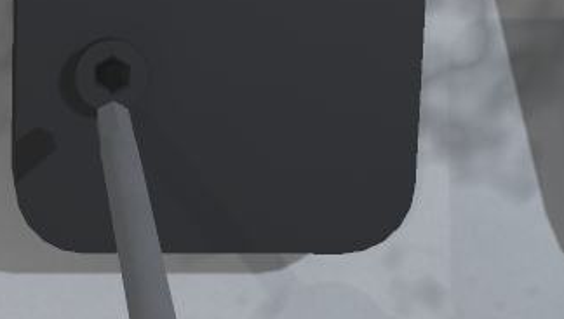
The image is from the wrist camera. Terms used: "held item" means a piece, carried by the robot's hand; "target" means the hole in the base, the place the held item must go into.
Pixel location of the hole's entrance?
(111, 76)

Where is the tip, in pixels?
(112, 116)

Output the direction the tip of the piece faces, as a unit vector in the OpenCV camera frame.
[0.01, -0.36, 0.93]

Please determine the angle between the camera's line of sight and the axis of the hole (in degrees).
13 degrees

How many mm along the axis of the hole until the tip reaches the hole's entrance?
Unclear when looking along the axis: probably 0 to 15 mm. A side view would settle it.

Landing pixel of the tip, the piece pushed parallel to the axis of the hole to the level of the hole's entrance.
(105, 103)

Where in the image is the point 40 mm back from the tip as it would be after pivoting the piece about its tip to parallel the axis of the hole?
(154, 198)

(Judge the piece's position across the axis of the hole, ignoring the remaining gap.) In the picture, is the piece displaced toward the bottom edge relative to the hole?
Yes

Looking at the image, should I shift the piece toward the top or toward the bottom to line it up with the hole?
Shift it toward the top of the image.

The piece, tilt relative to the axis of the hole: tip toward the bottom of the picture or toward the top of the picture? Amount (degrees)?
Up, 11 degrees

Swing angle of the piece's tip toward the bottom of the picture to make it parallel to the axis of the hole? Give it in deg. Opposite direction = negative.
+11

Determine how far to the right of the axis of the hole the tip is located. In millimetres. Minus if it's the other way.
-0.7

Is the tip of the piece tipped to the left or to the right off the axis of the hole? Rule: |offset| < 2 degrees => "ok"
ok
